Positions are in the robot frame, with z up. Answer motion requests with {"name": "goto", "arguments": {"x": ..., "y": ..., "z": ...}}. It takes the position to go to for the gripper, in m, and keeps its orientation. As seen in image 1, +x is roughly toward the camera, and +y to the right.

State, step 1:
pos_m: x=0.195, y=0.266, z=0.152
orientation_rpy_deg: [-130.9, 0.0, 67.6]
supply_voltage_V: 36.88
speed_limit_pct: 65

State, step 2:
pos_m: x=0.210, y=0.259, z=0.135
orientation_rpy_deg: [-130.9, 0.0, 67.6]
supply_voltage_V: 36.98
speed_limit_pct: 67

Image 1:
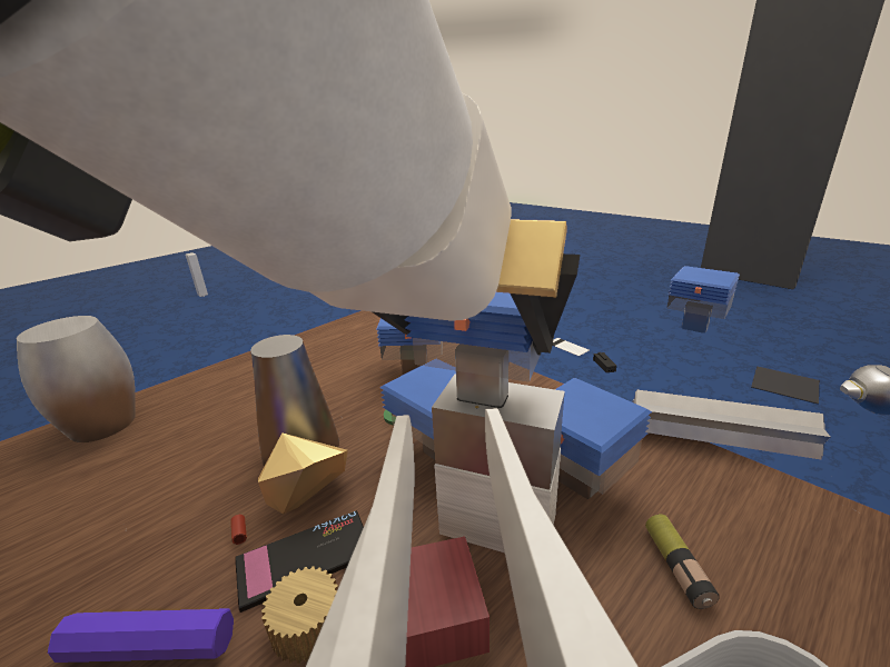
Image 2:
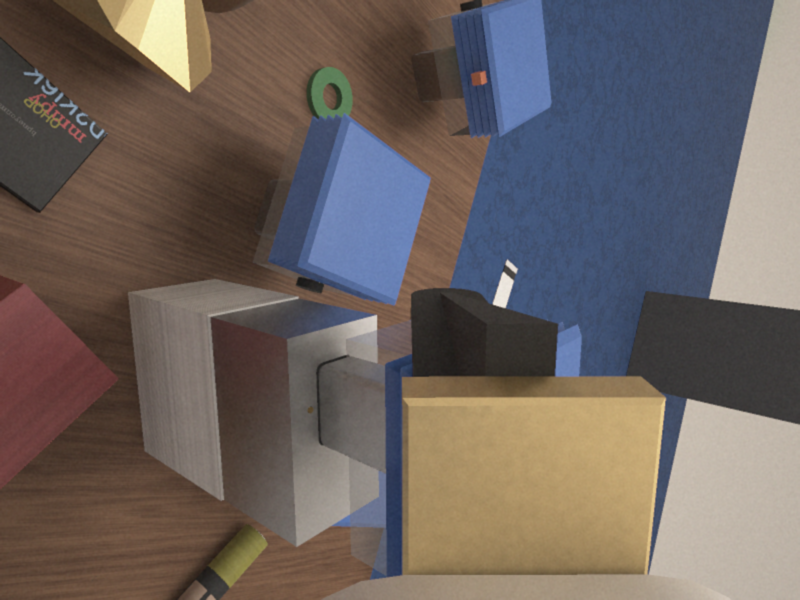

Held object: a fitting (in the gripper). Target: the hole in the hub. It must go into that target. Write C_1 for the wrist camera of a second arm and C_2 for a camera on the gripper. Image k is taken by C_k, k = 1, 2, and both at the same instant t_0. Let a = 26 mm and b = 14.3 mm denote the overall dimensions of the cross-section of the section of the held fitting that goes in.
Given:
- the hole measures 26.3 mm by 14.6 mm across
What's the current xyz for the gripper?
x=0.210, y=0.259, z=0.135

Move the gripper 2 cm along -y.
{"name": "goto", "arguments": {"x": 0.210, "y": 0.239, "z": 0.135}}
